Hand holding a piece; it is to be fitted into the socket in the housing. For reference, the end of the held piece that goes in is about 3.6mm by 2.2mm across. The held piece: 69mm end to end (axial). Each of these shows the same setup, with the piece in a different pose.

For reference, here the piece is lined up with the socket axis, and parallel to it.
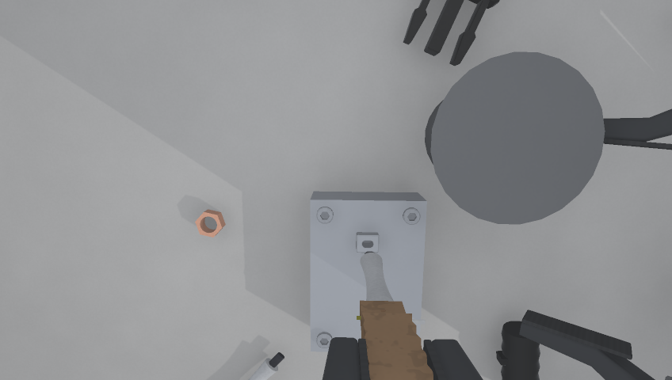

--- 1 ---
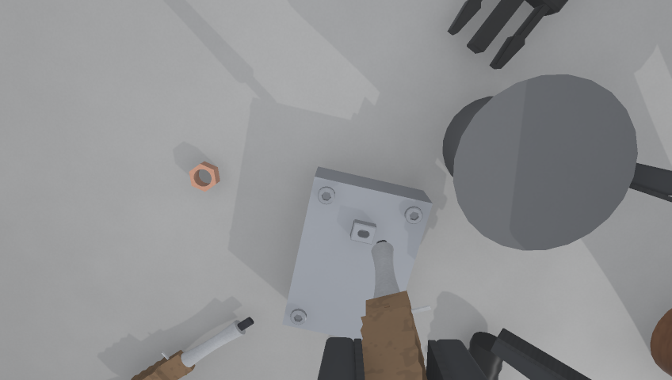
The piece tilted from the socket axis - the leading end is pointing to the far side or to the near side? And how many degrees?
2° to the far side
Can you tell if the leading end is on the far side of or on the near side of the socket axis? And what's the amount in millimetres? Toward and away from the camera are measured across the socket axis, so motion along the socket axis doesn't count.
1.1 mm to the far side
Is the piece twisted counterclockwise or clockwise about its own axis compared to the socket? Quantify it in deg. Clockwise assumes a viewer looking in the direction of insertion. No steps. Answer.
30° counterclockwise

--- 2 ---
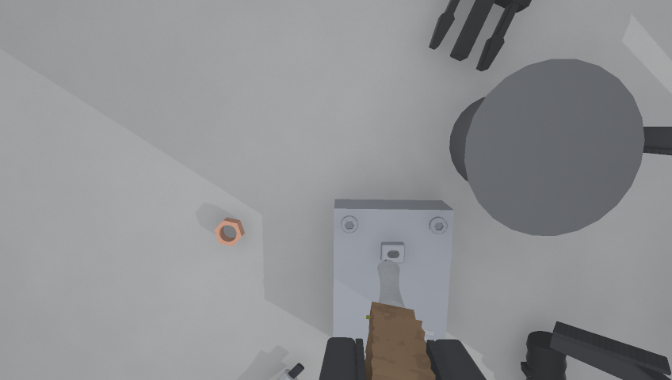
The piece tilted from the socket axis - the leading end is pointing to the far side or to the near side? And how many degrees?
4° to the far side
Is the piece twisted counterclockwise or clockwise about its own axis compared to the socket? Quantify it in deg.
8° clockwise

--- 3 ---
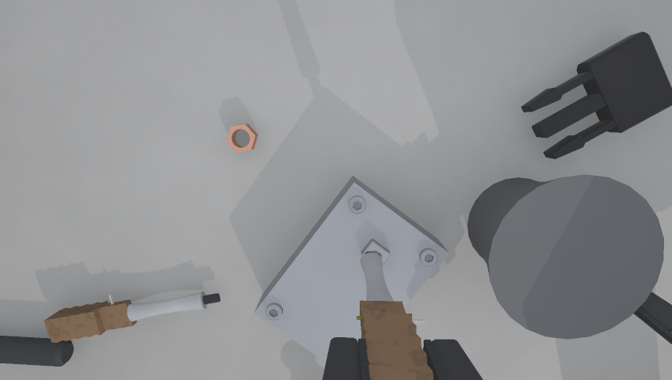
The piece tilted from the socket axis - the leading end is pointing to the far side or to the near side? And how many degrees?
0°
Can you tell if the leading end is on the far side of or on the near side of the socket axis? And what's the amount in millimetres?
2.4 mm to the near side
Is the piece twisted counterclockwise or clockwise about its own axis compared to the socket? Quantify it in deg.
36° counterclockwise

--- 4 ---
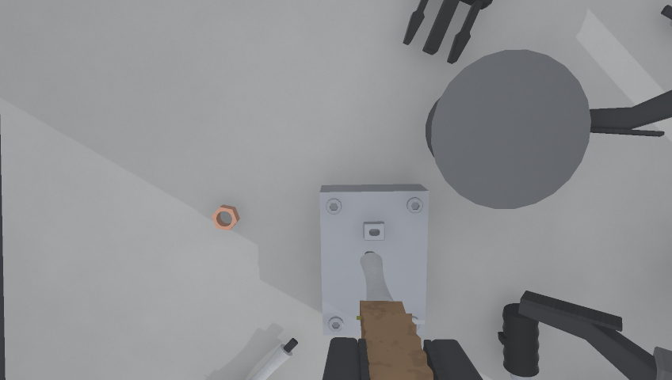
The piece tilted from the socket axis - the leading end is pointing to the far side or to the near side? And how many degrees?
0°
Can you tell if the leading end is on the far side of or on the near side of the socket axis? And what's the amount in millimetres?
0.5 mm to the far side
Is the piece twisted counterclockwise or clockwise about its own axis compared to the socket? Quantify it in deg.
1° clockwise

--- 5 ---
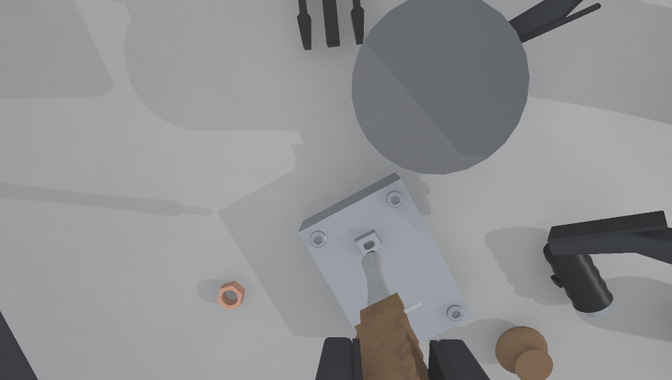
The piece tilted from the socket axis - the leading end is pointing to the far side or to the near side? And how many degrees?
0°
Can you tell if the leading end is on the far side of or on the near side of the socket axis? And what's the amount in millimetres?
0.2 mm to the near side
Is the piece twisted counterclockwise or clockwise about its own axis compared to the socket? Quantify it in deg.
0°

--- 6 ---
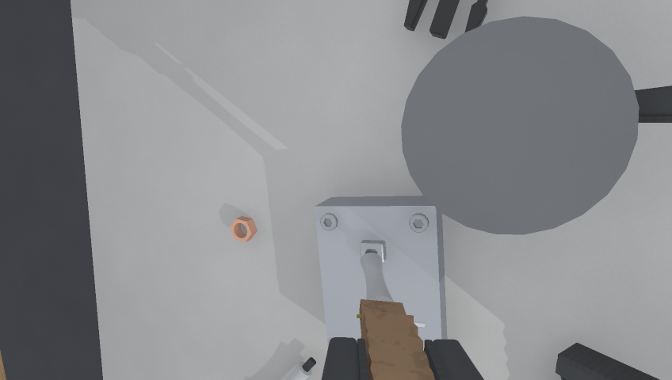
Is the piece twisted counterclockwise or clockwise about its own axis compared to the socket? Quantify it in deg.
10° clockwise

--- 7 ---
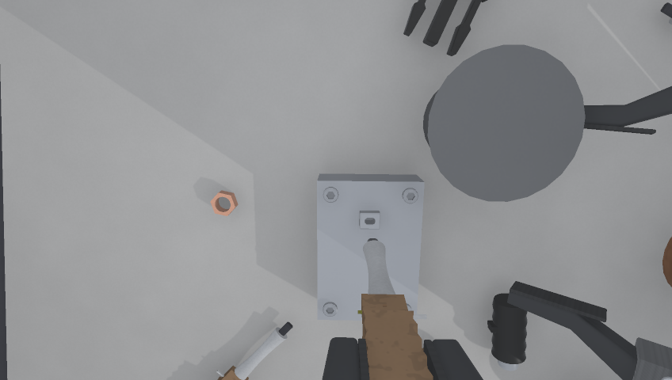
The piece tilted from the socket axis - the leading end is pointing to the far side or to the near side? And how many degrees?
2° to the near side
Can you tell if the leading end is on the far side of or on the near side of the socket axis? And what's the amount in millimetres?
0.8 mm to the near side
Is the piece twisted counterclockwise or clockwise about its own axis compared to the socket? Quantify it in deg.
0°
